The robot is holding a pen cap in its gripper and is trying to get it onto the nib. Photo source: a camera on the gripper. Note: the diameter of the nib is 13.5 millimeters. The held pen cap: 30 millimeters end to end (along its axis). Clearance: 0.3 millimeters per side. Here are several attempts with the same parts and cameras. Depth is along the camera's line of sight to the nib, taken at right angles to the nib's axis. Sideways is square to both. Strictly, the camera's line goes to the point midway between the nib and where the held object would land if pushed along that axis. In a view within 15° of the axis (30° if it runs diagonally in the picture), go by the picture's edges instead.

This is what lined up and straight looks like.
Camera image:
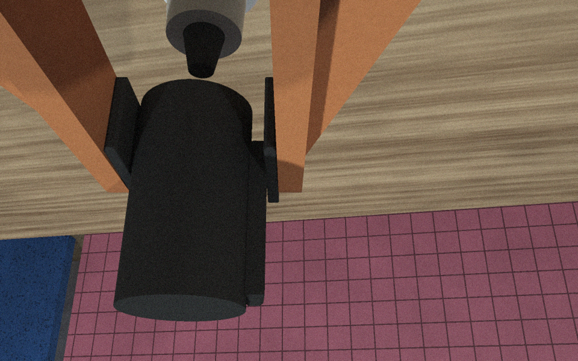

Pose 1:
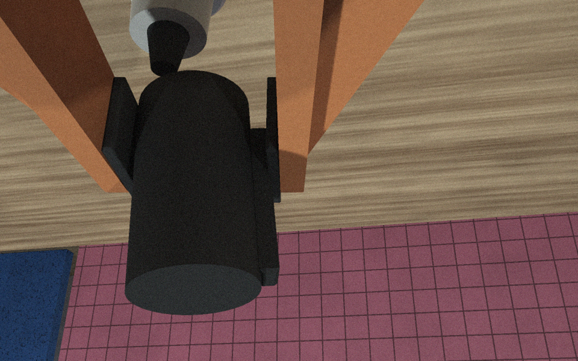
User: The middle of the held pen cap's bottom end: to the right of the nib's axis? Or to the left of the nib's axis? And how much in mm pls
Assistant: Right, 5.2 mm
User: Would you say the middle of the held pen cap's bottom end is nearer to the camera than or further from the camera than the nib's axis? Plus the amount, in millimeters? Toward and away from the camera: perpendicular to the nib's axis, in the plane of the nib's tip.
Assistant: Further, 0.8 mm
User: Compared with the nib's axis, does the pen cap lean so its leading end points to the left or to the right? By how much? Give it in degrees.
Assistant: Left, 4°
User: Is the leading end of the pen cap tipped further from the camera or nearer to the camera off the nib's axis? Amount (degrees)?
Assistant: Further, 7°
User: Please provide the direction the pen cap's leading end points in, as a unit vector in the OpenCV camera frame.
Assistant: [-0.09, -0.84, 0.54]

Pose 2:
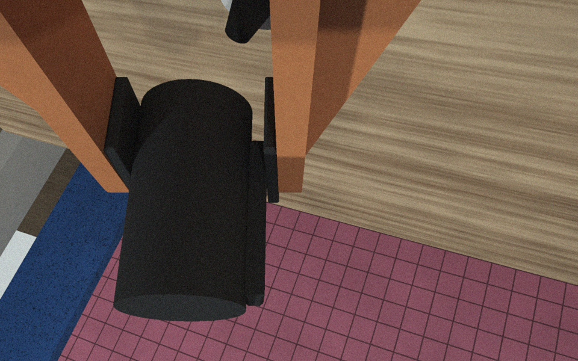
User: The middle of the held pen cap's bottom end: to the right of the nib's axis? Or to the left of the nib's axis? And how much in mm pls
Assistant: Left, 0.1 mm
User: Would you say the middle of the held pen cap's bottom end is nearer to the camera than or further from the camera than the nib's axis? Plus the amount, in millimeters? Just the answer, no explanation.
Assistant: Further, 3.1 mm
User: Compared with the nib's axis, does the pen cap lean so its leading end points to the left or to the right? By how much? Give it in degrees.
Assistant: Left, 18°
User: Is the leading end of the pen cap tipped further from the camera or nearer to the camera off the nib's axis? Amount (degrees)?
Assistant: Further, 8°
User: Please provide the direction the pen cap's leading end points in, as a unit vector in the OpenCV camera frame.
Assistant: [0.00, -0.91, 0.42]

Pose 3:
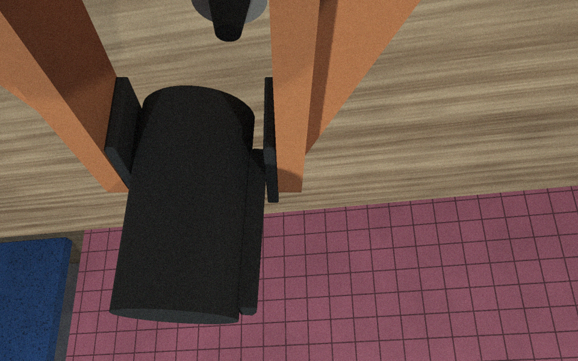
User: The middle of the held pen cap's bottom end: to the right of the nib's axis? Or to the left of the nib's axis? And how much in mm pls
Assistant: Left, 3.7 mm
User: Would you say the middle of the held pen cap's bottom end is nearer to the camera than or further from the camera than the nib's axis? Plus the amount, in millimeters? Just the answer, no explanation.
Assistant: Further, 3.7 mm
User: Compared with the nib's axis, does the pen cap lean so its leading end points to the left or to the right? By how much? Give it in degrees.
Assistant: Right, 3°
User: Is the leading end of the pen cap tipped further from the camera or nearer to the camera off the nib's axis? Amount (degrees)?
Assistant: Nearer, 5°
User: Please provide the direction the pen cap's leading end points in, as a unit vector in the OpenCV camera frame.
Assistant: [0.05, -0.94, 0.35]

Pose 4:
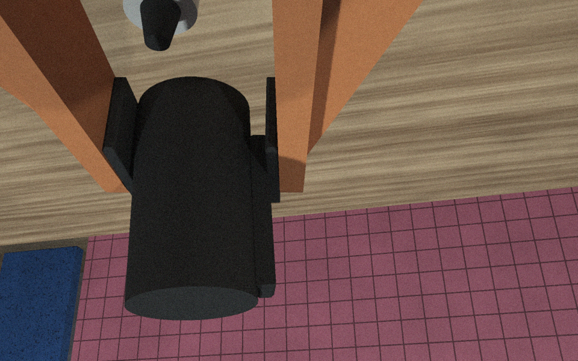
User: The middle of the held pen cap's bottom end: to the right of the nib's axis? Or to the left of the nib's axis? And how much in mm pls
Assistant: Right, 6.5 mm
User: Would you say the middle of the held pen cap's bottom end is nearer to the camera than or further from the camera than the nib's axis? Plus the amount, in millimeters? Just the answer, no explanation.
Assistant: Nearer, 1.7 mm
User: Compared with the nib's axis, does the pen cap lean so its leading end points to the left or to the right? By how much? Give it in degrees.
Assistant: Left, 2°
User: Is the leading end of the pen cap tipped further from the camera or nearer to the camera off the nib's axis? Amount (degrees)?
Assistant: Further, 2°
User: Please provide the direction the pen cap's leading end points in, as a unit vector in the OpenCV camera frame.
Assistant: [-0.07, -0.89, 0.45]

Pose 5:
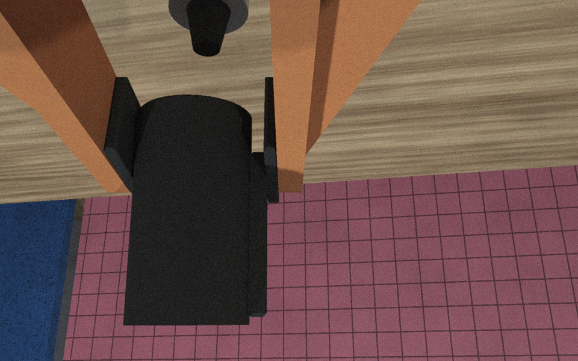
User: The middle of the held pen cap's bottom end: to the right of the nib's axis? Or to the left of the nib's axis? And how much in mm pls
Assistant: Left, 0.9 mm
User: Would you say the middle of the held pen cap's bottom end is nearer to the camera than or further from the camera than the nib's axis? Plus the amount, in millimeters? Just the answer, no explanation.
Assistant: Further, 3.1 mm
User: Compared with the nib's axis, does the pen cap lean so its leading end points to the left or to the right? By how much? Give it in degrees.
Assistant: Left, 1°
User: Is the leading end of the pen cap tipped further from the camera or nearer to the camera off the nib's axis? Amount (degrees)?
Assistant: Nearer, 6°
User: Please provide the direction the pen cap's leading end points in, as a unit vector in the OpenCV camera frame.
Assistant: [-0.01, -0.97, 0.25]

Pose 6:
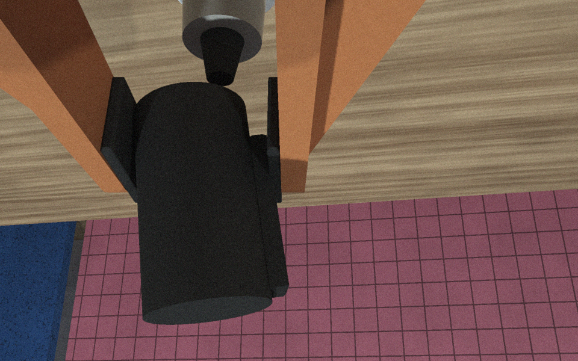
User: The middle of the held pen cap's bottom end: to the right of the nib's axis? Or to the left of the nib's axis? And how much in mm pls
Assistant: Left, 4.0 mm
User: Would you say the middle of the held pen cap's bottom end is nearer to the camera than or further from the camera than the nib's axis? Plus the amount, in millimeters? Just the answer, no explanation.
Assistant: Further, 3.3 mm
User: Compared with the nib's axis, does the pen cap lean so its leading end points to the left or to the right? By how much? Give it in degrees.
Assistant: Left, 8°
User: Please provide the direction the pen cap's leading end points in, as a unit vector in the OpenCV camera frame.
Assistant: [-0.15, -0.91, 0.38]

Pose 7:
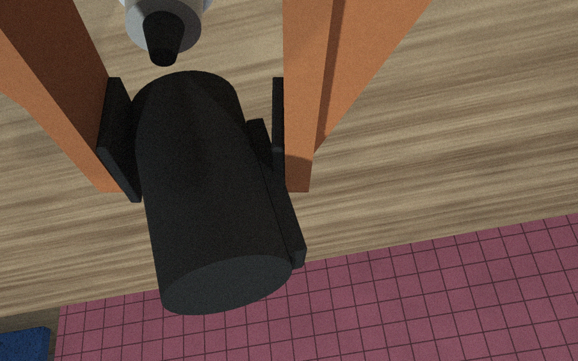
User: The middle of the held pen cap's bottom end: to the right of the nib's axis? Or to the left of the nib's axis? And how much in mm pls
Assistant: Right, 3.3 mm
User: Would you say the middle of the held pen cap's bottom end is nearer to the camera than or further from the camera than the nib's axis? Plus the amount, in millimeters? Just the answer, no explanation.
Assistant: Further, 2.1 mm
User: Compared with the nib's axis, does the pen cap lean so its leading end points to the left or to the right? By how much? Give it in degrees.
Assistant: Left, 10°
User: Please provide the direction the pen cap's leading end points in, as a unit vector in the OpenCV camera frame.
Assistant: [-0.28, -0.81, 0.51]
